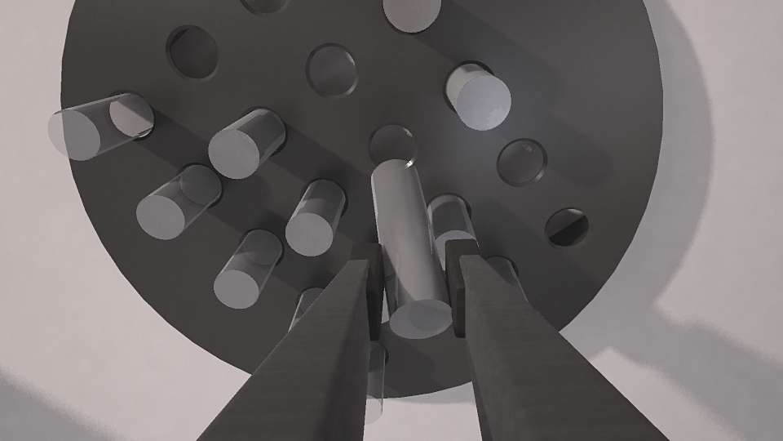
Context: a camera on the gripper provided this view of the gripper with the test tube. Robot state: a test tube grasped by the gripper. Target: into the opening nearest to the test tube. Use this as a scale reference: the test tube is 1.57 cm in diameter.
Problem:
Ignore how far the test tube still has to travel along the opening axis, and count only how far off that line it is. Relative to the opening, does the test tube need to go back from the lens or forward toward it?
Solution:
Forward toward the lens, 4 mm.

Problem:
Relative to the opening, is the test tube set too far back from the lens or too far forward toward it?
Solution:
Too far back from the lens, 4 mm.

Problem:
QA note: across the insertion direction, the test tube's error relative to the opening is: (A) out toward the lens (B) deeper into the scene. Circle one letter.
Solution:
B

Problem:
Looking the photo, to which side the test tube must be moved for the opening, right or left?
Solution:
Left

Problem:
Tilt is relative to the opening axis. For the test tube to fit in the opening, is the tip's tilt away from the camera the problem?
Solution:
No

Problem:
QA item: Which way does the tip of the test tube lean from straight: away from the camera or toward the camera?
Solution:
The tip leans 18° toward the camera.

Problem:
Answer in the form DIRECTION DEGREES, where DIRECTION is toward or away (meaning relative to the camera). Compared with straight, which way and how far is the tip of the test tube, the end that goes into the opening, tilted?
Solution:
toward 18

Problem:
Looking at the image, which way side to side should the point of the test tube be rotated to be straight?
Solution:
Right

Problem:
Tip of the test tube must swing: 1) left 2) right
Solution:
2

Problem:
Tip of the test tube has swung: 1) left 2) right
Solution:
1
